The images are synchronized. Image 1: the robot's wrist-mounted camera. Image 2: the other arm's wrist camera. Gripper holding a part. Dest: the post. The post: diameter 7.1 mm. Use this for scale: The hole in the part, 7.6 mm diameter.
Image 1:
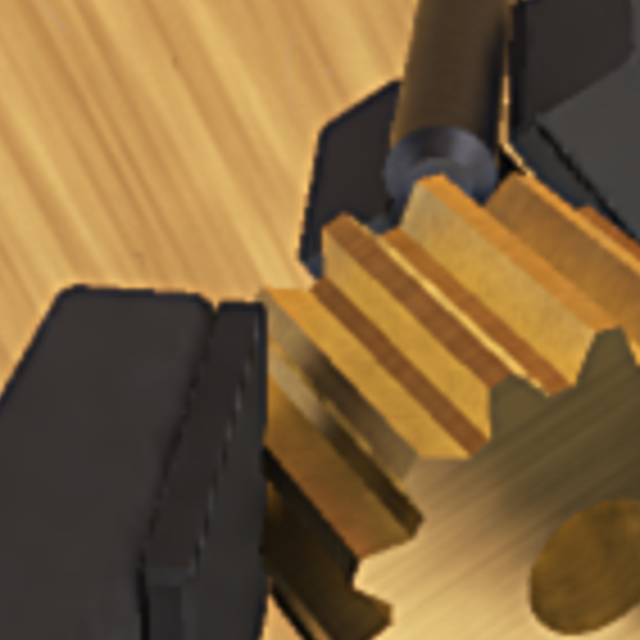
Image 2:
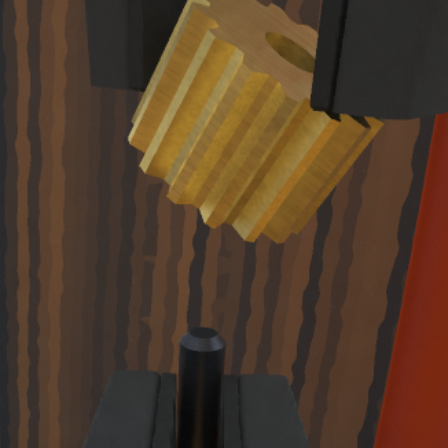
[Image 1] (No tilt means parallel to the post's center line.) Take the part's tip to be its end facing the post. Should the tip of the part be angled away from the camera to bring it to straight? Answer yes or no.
no
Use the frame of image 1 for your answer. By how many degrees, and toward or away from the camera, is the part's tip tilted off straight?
6 degrees, away from the camera.
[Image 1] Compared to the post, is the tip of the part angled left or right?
Left.
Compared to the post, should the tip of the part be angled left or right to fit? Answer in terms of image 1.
Right.
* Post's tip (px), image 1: x=439, y=186
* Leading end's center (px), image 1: x=431, y=397
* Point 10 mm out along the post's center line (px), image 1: x=427, y=267
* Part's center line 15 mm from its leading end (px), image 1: x=575, y=544
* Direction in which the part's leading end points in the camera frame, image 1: [-0.45, -0.45, 0.77]
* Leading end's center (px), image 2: x=219, y=173
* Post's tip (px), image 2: x=203, y=332
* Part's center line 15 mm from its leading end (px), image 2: x=283, y=69
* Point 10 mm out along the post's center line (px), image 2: x=206, y=269
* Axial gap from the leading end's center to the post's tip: 23.6 mm
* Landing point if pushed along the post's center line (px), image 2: x=209, y=335
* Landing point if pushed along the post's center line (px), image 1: x=458, y=188
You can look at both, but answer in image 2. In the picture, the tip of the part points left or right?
left
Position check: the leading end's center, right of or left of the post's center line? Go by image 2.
Right
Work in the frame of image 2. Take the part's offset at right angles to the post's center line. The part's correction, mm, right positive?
-0.9 mm
